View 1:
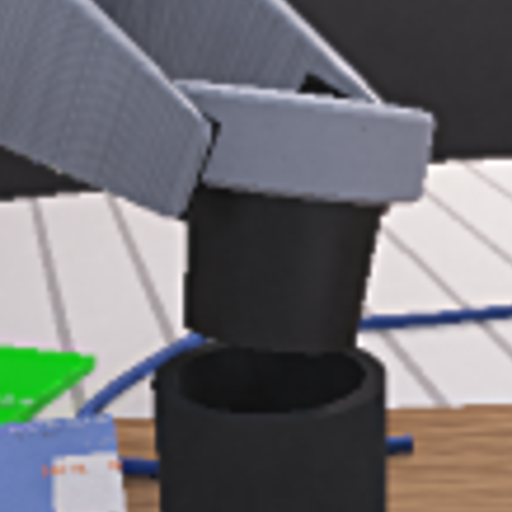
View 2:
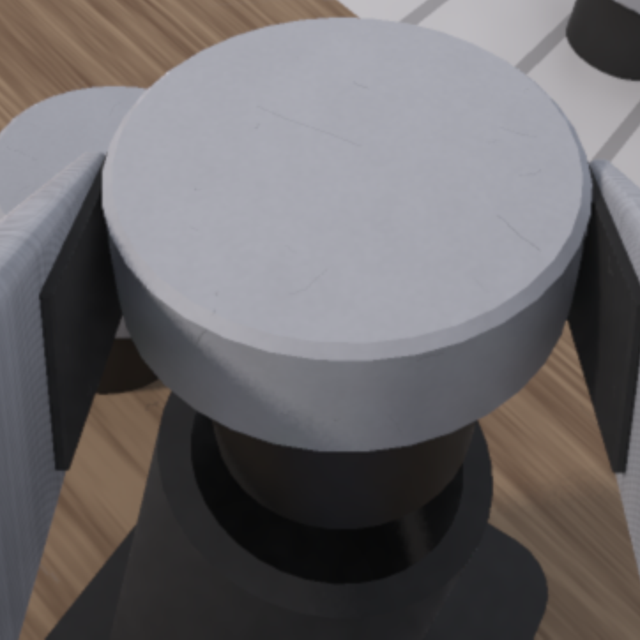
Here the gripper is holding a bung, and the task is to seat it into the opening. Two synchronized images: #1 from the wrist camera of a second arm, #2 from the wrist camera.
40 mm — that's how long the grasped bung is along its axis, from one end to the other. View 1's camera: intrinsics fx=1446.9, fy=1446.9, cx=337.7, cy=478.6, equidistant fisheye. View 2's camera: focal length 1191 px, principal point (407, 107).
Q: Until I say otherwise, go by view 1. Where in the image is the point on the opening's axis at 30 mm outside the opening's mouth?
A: (263, 207)

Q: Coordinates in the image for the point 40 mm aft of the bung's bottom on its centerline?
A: (298, 98)

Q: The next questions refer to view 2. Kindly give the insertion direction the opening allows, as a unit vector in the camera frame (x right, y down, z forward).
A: [-0.26, 0.74, 0.62]

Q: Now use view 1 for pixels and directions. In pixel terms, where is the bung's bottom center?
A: (269, 332)

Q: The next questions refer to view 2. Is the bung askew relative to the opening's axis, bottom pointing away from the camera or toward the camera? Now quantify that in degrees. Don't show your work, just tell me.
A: away, 4°

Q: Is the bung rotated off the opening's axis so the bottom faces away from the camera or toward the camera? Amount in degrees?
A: away, 4°

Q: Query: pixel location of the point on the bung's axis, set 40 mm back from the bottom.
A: (349, 159)

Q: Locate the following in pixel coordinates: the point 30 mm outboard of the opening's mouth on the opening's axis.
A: (394, 290)

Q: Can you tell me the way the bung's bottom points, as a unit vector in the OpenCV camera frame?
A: [-0.05, 0.76, 0.65]

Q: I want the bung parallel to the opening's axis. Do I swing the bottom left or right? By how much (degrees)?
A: left, 12°

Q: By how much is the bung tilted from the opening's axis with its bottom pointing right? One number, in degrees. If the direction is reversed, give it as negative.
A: 12

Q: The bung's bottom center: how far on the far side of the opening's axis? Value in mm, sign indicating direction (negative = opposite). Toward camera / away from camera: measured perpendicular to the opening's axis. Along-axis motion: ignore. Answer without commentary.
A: 0.3

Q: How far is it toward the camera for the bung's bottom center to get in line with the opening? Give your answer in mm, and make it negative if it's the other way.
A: 0.3

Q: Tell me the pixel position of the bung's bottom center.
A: (344, 410)

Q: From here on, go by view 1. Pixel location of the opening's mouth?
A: (269, 375)

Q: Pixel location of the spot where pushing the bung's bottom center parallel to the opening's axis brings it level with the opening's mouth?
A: (270, 375)

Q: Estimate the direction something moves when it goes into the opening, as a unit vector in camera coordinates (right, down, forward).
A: [0.02, 0.90, 0.44]

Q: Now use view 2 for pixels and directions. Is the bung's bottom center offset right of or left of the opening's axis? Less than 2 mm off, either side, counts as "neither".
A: neither

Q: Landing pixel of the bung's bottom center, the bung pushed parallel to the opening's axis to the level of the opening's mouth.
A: (329, 448)

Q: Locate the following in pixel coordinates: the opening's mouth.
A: (330, 450)

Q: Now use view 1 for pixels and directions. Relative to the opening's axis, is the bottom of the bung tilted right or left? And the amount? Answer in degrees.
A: left, 9°
